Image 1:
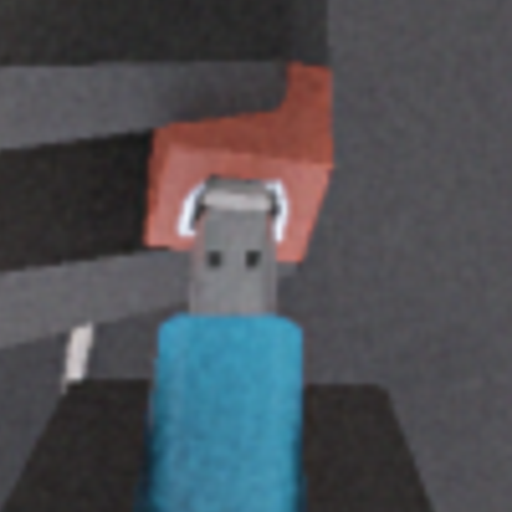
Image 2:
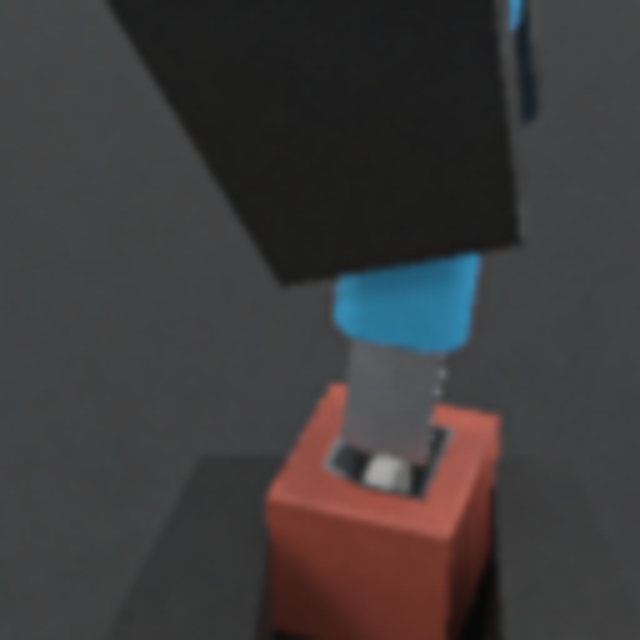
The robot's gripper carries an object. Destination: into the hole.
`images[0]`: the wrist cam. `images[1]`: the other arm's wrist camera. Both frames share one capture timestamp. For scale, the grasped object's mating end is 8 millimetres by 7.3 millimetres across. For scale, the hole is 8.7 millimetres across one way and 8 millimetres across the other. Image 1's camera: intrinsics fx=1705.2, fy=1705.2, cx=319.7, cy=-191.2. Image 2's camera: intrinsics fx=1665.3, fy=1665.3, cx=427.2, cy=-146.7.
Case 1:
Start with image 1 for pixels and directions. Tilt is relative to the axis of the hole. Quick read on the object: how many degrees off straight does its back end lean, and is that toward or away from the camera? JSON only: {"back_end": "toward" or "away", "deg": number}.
{"back_end": "away", "deg": 6}
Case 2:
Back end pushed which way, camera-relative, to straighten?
Toward the camera.
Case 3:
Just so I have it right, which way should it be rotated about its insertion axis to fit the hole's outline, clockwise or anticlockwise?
Clockwise
